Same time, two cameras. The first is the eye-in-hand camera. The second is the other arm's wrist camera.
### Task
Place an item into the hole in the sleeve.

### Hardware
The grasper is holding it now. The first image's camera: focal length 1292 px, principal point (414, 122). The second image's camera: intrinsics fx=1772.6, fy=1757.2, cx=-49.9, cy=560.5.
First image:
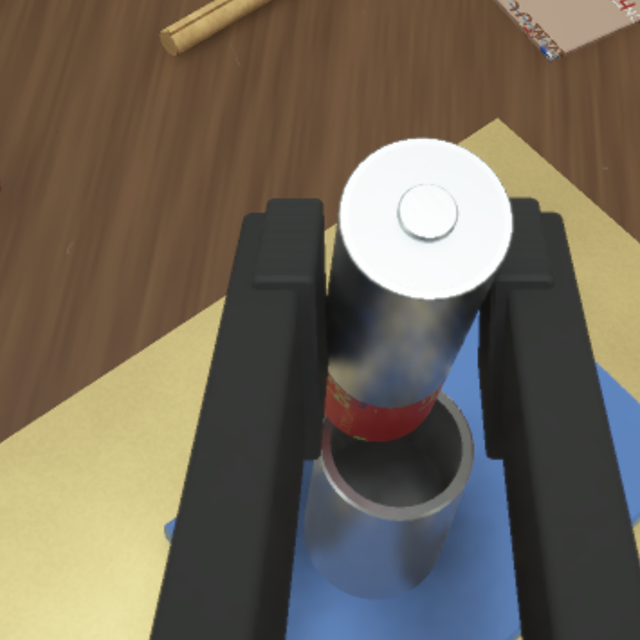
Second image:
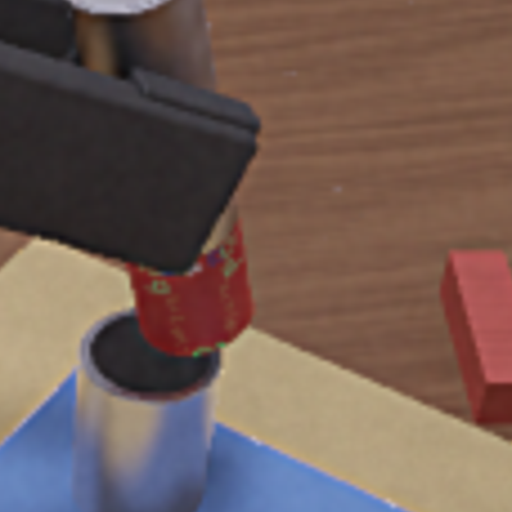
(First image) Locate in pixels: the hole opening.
(396, 443)

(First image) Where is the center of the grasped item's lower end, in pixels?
(376, 380)

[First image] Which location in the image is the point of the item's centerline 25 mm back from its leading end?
(391, 330)

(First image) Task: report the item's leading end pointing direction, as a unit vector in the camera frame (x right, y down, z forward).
[-0.11, 0.44, 0.89]

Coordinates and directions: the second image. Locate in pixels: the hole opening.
(150, 352)

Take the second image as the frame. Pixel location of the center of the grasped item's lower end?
(196, 316)

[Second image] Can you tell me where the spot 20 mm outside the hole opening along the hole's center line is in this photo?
(160, 255)

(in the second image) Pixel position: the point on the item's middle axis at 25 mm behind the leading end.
(173, 198)

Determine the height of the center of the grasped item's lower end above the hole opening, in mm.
3.1 mm

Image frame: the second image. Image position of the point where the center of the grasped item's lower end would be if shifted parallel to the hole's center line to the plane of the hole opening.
(194, 331)

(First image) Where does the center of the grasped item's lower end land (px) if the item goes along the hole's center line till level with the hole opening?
(374, 391)

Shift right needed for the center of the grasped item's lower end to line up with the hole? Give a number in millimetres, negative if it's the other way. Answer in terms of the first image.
5.1

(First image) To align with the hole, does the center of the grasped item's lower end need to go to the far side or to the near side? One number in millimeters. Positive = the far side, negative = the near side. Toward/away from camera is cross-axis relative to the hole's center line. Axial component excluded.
-7.4

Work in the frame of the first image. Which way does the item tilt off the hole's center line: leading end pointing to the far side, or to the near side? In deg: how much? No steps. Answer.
far side, 14°

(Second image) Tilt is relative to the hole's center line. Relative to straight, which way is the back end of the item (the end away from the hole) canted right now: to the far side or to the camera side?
Camera side

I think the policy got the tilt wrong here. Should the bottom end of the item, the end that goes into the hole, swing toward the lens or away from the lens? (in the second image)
toward
